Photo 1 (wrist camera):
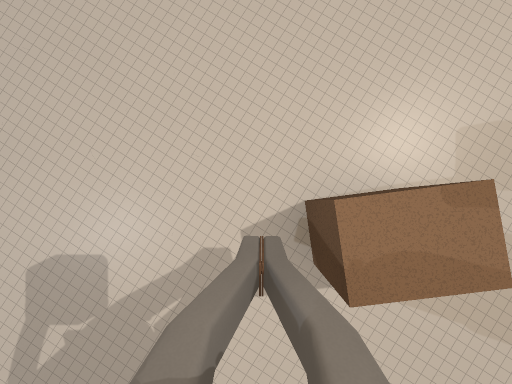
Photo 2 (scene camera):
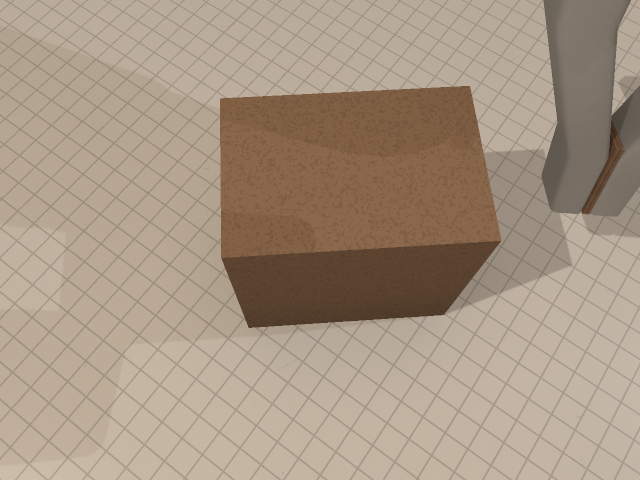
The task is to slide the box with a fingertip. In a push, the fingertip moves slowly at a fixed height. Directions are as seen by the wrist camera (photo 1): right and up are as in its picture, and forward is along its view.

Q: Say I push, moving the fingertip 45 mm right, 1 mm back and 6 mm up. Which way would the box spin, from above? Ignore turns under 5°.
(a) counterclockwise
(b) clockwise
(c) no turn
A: c

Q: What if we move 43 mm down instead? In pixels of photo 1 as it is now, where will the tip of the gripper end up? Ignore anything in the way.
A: (261, 326)

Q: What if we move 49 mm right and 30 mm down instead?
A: (347, 303)

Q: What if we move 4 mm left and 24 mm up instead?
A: (254, 208)

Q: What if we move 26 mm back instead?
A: (263, 265)

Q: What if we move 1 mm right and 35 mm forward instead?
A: (261, 237)

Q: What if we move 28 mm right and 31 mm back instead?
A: (328, 268)
